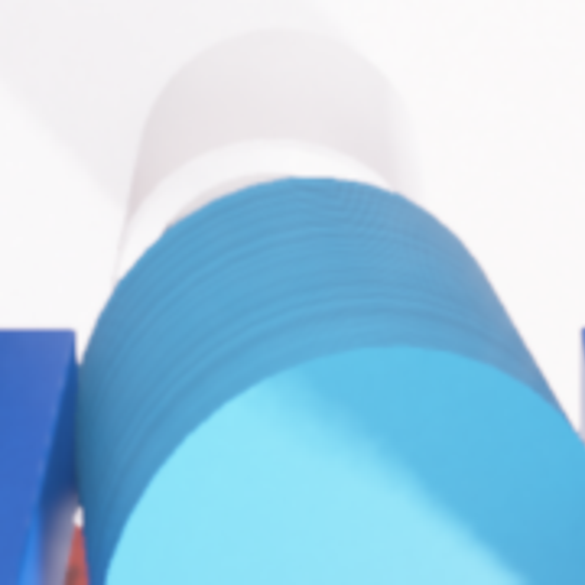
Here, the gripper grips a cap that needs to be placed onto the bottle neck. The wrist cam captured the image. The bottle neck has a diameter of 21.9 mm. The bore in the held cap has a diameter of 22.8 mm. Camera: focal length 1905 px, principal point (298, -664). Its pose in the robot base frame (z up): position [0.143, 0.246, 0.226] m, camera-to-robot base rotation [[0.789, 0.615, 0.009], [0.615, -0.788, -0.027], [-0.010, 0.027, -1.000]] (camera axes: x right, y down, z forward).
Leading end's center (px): (296, 397)
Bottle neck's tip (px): (274, 305)
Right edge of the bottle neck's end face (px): (432, 311)
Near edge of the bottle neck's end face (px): (278, 149)
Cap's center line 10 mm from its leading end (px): (329, 499)
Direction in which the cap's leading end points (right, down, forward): [-0.18, -0.01, 0.98]
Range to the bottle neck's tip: 14.1 cm
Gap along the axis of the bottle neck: 12.7 mm
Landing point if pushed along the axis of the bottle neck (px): (298, 285)
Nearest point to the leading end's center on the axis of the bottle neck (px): (269, 420)
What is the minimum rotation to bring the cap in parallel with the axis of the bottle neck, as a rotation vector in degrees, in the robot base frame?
[8, -8, 0]
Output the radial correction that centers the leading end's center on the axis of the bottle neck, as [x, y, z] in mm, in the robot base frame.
[-0.4, -2.1, 0.0]
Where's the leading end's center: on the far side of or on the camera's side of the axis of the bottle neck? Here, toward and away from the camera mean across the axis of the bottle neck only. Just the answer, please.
Camera's side
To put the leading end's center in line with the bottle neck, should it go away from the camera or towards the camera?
Away
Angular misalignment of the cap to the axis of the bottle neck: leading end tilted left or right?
Left
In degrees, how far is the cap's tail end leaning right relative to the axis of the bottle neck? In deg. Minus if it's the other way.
11
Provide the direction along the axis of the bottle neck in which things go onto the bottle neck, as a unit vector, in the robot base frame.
[0.00, 0.00, -1.00]
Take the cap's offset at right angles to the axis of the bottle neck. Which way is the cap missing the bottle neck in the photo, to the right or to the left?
It's missing it to the right.
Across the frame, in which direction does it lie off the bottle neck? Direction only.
right
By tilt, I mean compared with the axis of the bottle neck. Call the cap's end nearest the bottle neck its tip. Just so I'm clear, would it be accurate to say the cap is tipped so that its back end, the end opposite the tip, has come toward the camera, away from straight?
Yes
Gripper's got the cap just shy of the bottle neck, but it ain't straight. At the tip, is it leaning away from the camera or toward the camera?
Away
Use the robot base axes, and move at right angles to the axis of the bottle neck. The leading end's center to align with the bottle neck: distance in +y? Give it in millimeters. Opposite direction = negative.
-2.1
